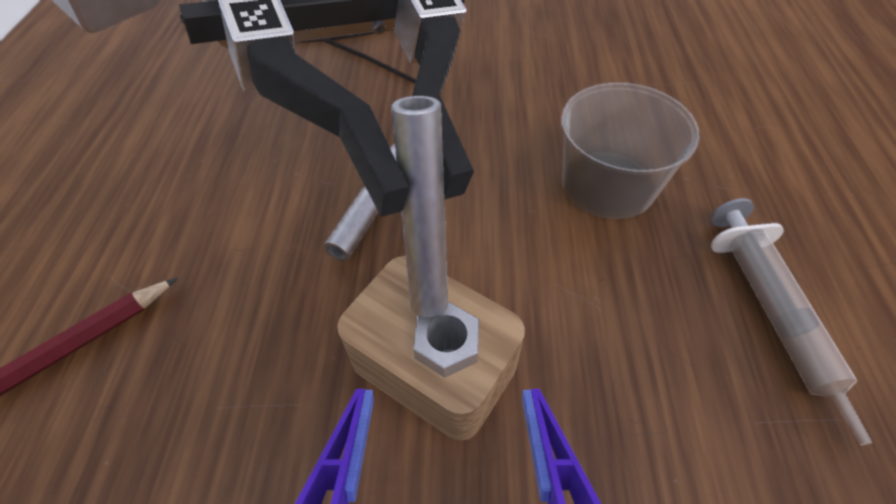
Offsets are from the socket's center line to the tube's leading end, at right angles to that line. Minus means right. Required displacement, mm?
-5.2 mm
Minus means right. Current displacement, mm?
5.2 mm
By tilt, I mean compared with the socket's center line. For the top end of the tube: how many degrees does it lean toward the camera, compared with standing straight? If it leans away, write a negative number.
-18°
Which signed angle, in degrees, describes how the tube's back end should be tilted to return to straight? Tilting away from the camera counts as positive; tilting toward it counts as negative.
-18°
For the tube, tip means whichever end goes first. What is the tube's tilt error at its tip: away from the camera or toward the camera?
The tip is off by 18° toward the camera.
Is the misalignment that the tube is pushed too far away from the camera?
Yes
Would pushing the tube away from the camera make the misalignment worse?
Yes
